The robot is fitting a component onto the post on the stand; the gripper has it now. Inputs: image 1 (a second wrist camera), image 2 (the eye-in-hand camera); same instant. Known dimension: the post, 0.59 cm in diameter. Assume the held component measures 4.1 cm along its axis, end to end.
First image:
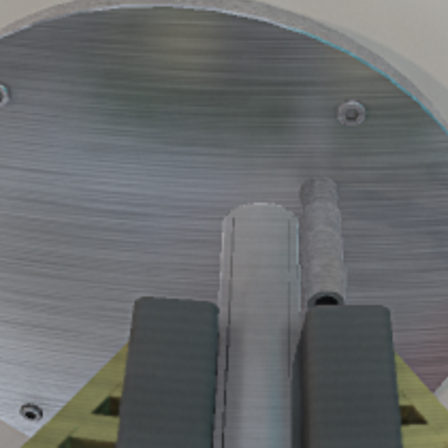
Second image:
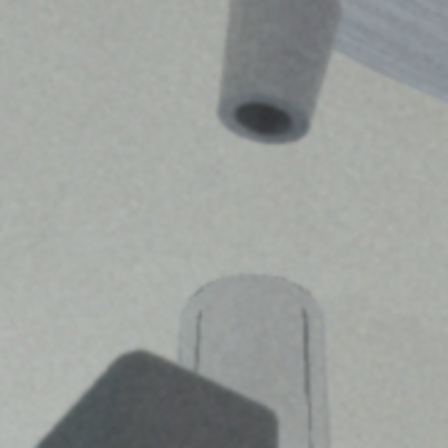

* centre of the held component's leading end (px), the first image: [260, 222]
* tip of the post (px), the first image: [326, 304]
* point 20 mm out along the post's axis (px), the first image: [332, 411]
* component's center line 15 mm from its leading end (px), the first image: [258, 333]
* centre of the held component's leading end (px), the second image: [252, 323]
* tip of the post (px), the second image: [263, 119]
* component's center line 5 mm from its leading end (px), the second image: [251, 392]
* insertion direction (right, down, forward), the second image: [0.17, -0.78, 0.61]
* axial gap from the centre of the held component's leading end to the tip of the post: 3.1 mm
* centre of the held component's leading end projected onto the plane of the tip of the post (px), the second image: [262, 273]
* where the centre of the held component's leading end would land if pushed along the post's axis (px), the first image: [261, 208]

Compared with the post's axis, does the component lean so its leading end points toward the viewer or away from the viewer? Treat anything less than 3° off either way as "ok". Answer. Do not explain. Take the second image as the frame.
away

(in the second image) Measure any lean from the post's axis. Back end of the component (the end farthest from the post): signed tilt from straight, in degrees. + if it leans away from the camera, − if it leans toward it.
-21°

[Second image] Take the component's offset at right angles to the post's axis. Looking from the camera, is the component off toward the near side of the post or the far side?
Far side

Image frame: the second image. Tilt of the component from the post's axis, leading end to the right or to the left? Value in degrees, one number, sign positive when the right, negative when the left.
-7

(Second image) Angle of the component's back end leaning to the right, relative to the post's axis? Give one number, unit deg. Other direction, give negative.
7
